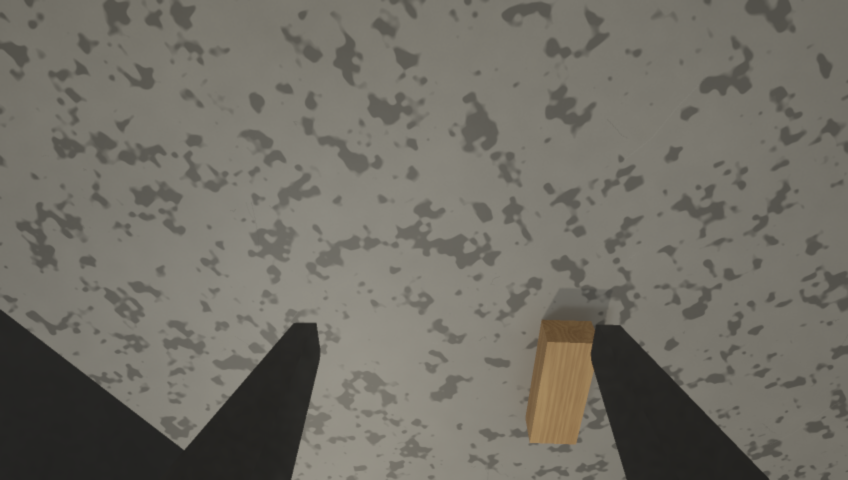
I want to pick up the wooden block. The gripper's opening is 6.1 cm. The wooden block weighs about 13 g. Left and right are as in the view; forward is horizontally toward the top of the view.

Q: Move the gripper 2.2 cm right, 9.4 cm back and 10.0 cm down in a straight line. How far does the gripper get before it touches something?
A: About 11.3 cm
